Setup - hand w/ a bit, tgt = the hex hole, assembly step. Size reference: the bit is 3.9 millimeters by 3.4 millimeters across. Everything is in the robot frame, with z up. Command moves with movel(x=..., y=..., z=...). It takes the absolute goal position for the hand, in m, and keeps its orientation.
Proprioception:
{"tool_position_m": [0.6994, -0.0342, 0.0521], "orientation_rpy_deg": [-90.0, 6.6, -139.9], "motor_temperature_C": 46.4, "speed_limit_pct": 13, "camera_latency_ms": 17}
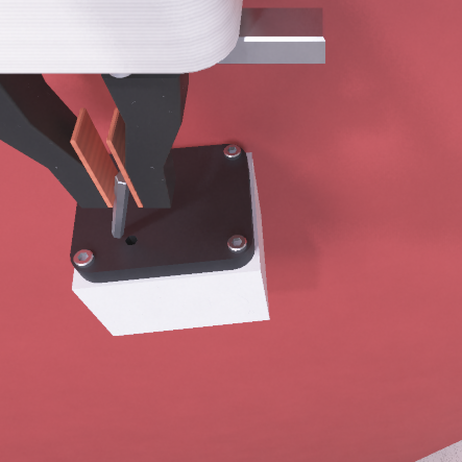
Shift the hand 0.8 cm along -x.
movel(x=0.6914, y=-0.0342, z=0.0521)
